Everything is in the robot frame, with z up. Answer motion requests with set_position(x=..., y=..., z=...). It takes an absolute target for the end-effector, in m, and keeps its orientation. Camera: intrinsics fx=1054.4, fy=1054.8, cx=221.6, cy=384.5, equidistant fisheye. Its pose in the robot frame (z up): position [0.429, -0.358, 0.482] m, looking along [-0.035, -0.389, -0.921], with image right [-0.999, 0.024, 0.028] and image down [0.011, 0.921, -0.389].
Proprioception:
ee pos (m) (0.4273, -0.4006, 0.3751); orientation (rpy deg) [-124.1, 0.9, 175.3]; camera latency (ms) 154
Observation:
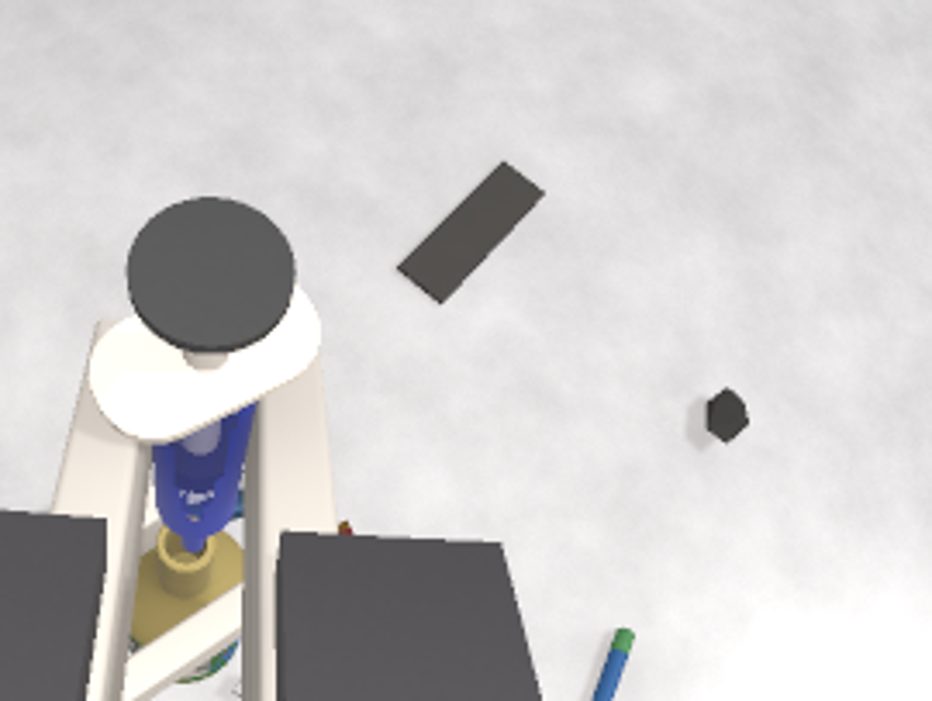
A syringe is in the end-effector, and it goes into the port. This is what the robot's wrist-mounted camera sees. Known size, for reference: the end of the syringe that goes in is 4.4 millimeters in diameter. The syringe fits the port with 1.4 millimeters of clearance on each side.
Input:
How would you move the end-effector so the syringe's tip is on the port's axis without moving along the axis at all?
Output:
set_position(x=0.4282, y=-0.4032, z=0.3751)
